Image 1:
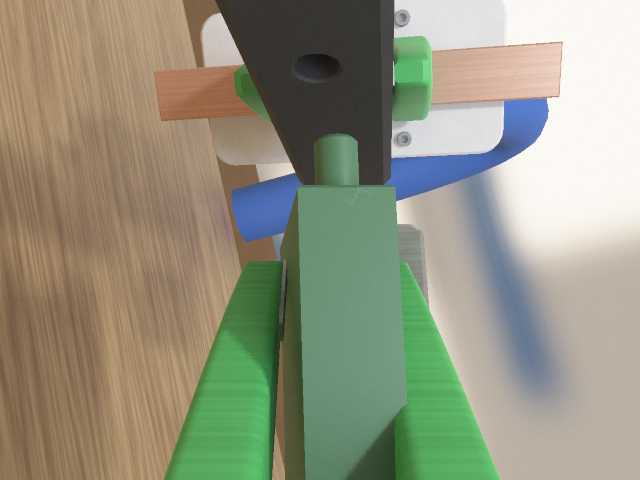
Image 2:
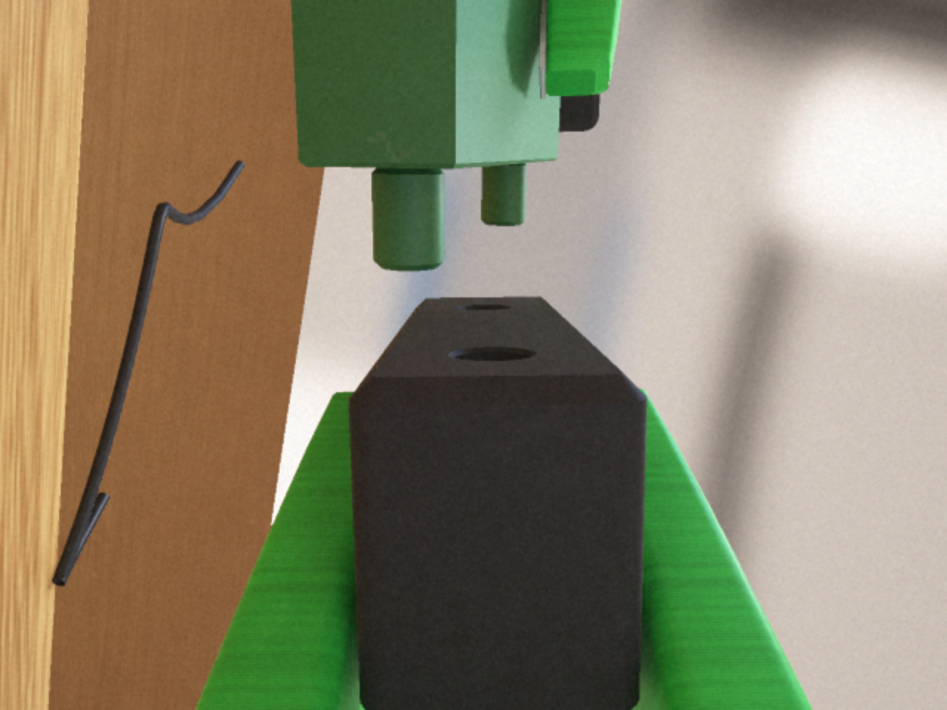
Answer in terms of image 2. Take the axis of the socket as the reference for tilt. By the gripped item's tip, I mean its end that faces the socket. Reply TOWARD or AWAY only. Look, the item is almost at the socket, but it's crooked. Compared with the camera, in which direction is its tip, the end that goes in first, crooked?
AWAY
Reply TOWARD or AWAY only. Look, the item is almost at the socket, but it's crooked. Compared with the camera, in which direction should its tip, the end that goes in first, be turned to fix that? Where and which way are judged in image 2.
TOWARD
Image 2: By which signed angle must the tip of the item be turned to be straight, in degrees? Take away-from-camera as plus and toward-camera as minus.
-6°
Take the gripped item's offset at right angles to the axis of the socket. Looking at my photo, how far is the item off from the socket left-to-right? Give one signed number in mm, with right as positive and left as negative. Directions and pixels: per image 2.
-2 mm
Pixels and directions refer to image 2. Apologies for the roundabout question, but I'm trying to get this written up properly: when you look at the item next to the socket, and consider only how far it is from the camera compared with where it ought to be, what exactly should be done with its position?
Move it closer to the camera
